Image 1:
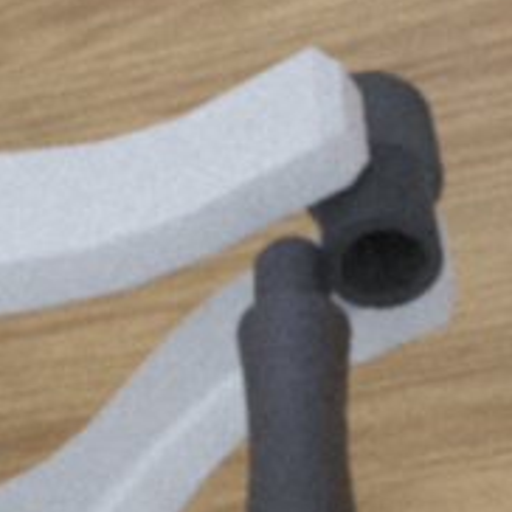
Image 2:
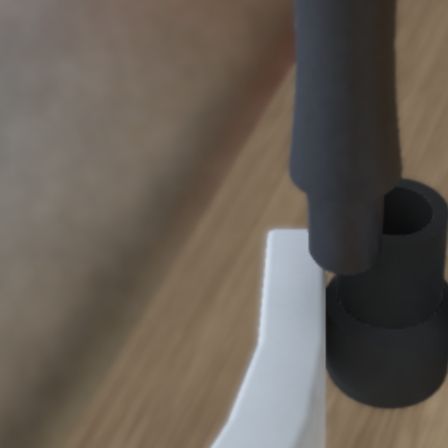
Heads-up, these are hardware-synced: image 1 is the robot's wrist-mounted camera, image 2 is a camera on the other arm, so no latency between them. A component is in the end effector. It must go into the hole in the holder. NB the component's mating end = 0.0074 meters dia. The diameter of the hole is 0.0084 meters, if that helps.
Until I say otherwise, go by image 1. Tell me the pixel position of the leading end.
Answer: (291, 261)

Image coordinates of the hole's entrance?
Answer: (383, 264)

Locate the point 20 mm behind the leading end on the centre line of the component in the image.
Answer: (296, 407)

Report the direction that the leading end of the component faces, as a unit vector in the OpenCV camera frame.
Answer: [0.01, -0.71, 0.70]

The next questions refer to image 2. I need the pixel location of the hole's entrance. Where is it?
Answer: (394, 209)

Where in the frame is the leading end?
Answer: (345, 252)

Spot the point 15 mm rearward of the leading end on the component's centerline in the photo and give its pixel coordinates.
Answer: (345, 128)

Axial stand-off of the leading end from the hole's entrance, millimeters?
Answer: 0.2 mm

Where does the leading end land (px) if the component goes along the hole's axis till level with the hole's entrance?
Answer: (345, 254)

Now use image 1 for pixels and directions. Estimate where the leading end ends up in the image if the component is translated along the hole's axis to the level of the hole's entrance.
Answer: (291, 260)

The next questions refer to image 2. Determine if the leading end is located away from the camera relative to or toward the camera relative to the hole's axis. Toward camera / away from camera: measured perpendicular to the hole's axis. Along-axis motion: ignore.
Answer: toward

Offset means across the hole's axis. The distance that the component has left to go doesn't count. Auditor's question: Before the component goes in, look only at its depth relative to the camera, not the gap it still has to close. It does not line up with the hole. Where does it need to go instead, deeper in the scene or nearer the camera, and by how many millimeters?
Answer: Deeper in the scene, 7.6 mm

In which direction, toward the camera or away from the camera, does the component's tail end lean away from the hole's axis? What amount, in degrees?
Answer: toward, 1 degree

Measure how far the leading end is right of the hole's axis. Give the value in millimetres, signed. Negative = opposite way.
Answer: -4.9

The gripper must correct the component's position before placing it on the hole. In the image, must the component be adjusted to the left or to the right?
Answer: To the right

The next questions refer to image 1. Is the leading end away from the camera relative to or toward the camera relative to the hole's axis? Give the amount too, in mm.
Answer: toward, 1.8 mm

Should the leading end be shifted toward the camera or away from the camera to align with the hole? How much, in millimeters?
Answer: away, 1.8 mm

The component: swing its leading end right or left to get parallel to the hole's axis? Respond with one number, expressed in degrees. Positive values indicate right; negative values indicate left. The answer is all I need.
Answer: -1

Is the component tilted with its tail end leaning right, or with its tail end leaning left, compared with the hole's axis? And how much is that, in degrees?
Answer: left, 1 degree
